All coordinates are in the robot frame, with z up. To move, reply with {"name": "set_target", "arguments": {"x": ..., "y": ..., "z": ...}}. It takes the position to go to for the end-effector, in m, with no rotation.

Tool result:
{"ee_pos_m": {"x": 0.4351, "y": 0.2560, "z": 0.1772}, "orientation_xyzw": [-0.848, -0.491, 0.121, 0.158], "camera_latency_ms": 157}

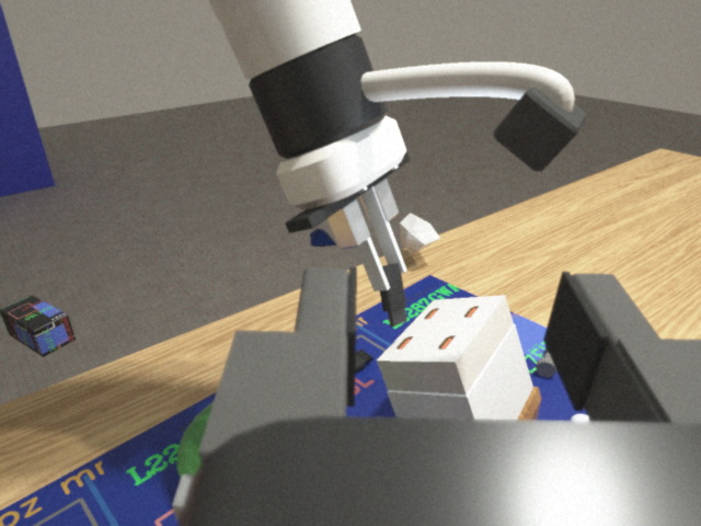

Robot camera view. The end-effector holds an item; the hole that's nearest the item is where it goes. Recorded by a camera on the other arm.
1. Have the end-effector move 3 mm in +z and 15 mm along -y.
{"name": "set_target", "arguments": {"x": 0.4351, "y": 0.2410, "z": 0.1802}}
